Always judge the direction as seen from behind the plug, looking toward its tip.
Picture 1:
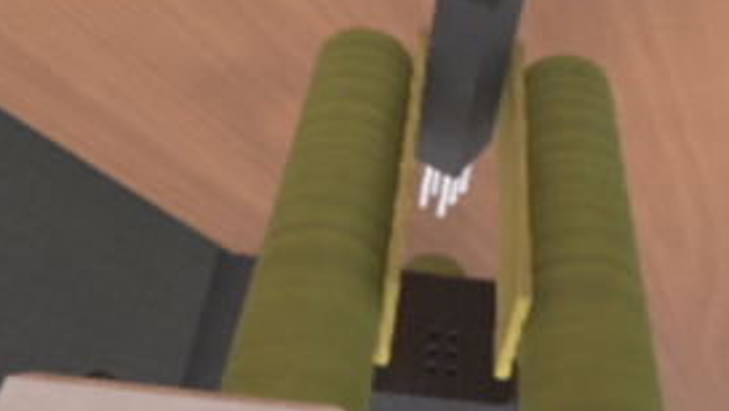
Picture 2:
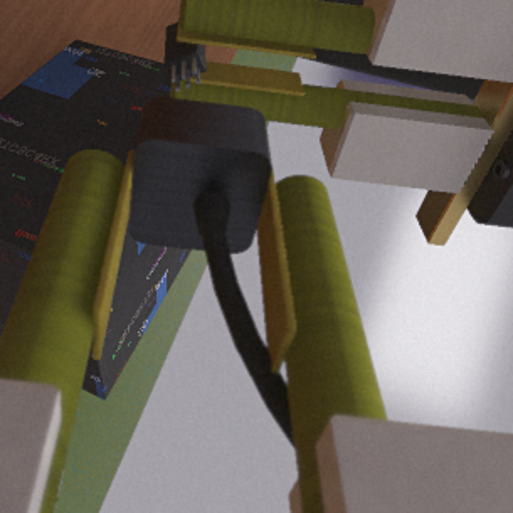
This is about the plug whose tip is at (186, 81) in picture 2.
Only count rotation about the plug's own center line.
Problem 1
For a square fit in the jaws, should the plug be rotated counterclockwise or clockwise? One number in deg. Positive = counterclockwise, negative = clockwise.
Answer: 29
